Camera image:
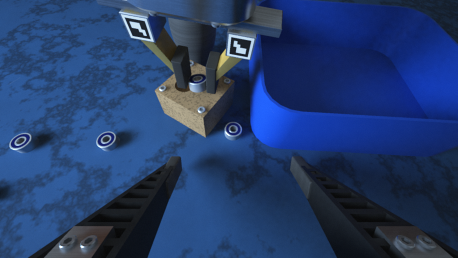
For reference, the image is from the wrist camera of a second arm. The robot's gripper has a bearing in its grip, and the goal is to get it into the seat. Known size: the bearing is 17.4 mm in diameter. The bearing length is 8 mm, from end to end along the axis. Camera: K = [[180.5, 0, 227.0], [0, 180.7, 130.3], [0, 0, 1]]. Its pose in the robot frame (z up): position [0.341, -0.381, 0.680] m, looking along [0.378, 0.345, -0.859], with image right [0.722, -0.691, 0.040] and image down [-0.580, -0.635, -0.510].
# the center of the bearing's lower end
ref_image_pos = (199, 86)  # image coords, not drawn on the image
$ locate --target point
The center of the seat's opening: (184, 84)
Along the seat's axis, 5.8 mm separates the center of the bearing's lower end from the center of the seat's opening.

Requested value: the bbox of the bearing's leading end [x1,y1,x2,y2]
[189, 81, 208, 92]
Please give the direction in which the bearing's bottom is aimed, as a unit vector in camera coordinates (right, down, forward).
[0.06, 0.67, 0.74]
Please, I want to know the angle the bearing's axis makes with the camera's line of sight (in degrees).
57 deg
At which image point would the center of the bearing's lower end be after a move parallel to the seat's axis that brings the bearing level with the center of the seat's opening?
(199, 91)
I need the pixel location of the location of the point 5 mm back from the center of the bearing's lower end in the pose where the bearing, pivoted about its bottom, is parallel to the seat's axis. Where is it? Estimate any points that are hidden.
(198, 82)
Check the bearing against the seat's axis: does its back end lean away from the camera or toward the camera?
away
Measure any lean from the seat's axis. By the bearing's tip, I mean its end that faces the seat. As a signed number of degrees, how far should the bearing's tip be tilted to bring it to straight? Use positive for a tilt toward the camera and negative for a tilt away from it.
-13°
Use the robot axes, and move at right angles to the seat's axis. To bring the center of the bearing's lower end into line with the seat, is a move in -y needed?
no
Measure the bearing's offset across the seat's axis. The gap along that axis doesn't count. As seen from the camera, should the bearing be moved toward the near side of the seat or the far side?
far
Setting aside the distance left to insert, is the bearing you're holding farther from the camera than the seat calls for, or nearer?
Nearer
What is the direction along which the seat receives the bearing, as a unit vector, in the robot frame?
[0.00, 0.00, -1.00]
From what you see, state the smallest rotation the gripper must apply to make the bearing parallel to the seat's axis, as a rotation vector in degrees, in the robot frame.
[13, -4, 0]
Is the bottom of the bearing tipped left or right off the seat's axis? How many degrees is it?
right, 3 deg
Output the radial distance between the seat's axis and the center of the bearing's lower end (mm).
17.0 mm
